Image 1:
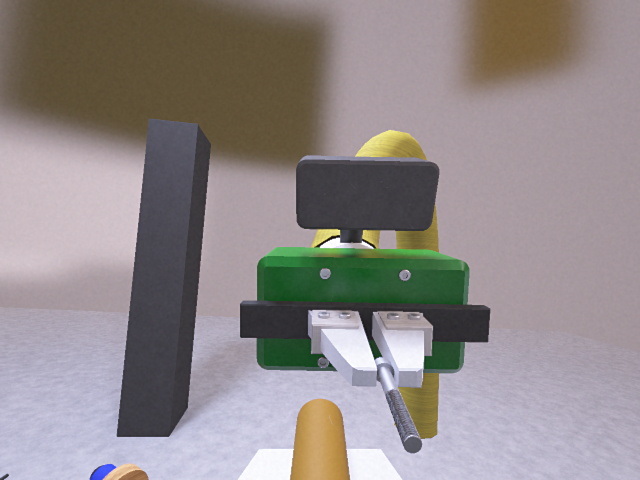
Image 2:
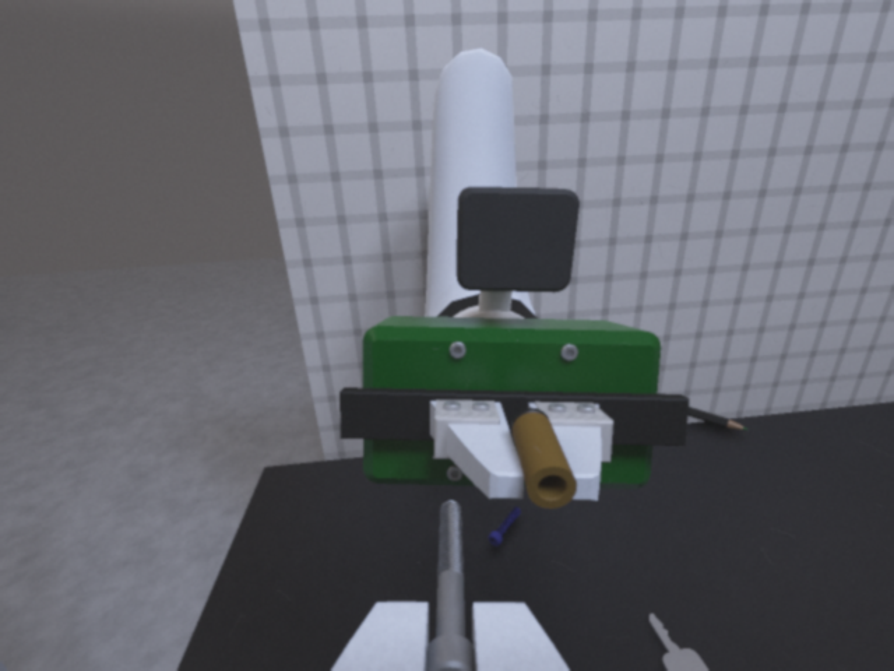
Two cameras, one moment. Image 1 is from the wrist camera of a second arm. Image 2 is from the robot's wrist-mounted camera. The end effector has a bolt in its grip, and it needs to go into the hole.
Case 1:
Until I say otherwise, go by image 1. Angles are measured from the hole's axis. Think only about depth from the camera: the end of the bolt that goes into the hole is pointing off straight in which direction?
Away from the camera
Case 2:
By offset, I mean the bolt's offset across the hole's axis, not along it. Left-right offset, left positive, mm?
-17.2 mm
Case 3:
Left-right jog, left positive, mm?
17.2 mm
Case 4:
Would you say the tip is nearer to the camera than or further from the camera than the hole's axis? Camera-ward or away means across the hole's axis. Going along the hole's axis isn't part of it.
Further
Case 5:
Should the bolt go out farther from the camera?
No
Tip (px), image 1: [413, 445]
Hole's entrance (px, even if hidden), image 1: [320, 421]
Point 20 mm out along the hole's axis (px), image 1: [320, 374]
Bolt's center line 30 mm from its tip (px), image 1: [382, 369]
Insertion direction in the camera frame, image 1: [0.00, 0.03, -1.00]
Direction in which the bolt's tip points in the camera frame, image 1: [0.00, 0.09, -1.00]
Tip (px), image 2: [450, 509]
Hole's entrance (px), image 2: [552, 487]
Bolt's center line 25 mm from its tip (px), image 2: [450, 630]
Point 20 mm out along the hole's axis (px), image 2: [583, 578]
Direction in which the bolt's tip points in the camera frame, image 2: [0.01, -0.26, 0.97]
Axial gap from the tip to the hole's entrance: 0.2 mm
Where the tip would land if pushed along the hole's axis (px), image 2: [450, 508]
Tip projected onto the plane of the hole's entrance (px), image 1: [413, 445]
